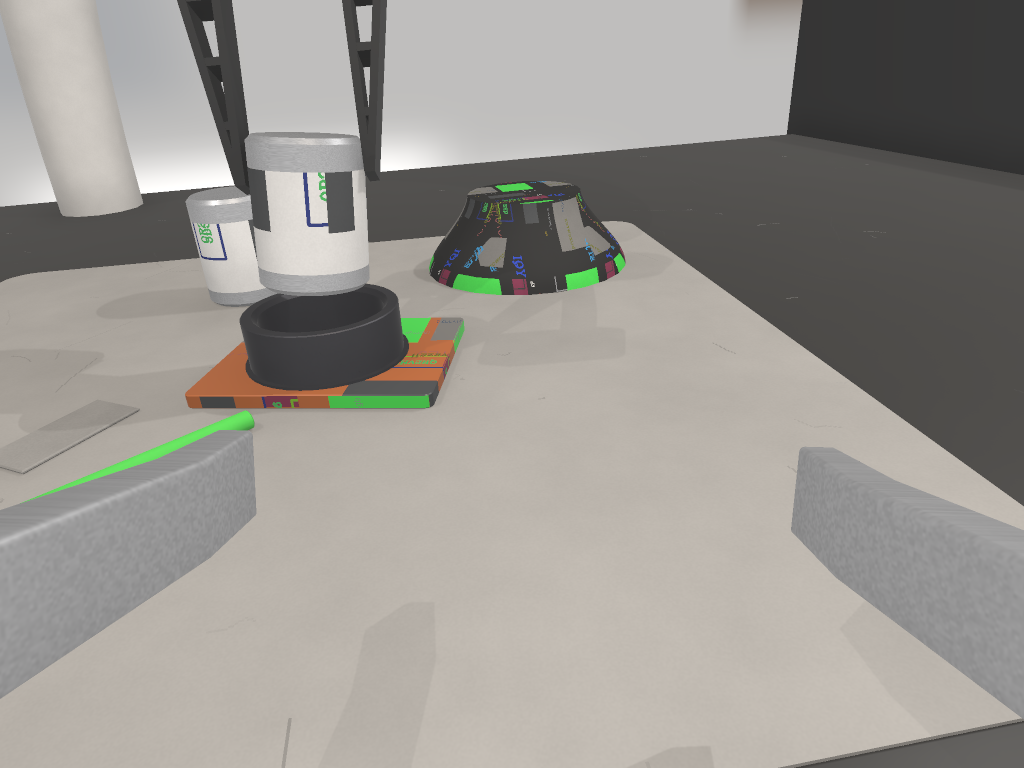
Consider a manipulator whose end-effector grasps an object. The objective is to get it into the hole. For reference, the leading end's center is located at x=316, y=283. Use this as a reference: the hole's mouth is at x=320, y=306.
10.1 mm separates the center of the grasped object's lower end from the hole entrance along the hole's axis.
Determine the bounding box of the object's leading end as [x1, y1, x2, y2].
[265, 272, 364, 296]

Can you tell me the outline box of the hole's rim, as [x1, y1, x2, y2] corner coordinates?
[255, 286, 382, 330]

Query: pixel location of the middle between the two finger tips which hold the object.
x=309, y=183

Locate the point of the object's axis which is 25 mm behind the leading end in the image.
x=311, y=220

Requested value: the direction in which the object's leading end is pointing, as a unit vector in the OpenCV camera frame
[-0.04, 0.92, 0.38]

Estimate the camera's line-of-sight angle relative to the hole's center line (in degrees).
71

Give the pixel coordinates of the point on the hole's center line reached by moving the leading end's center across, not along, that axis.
x=316, y=283

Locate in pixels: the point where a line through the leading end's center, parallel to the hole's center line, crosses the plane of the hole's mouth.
x=320, y=306

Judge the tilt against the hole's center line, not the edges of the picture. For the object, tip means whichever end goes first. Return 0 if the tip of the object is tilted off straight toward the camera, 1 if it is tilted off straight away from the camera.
0

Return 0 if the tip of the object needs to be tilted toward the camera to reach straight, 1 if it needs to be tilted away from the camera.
1

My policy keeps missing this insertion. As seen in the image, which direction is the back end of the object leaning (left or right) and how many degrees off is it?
Right, 6 degrees

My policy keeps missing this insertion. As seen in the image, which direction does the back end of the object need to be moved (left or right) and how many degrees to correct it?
Left, 6 degrees
